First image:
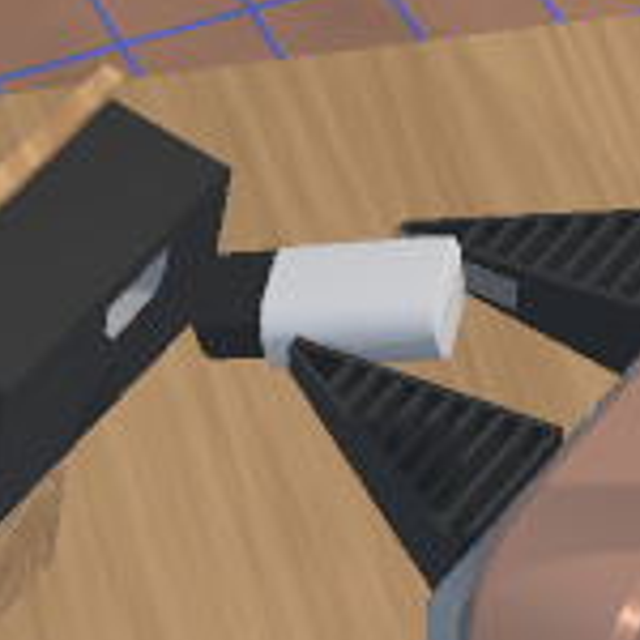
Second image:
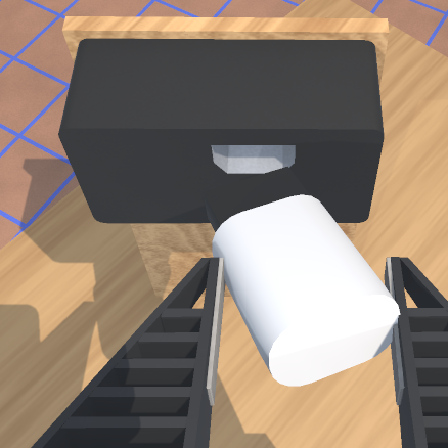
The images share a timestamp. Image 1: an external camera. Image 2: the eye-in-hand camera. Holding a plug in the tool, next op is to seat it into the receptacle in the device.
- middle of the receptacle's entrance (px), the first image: [135, 297]
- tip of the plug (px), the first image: [210, 312]
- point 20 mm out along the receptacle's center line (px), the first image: [221, 349]
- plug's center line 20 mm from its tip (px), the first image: [312, 306]
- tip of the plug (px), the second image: [249, 200]
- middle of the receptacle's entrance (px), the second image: [254, 159]
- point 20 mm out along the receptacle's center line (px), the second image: [251, 233]
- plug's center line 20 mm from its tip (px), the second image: [281, 252]
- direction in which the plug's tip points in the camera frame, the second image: [-0.38, -0.46, 0.80]
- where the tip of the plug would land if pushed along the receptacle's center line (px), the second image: [251, 139]
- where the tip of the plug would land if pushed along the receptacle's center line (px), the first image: [139, 270]
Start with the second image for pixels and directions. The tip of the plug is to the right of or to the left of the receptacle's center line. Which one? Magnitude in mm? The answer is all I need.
1 mm left
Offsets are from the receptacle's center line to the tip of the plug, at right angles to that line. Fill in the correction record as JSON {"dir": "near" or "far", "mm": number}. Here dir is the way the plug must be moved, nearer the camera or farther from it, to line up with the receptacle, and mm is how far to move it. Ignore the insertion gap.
{"dir": "far", "mm": 8}
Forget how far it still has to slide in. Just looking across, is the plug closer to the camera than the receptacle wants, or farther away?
closer
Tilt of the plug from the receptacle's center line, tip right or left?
left
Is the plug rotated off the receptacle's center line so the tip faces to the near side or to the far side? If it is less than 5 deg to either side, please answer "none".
far side
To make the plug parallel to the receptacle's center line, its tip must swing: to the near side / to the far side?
near side
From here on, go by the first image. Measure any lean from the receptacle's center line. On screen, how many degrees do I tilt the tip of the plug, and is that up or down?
32°, up
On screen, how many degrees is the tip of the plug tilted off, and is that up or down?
32°, down
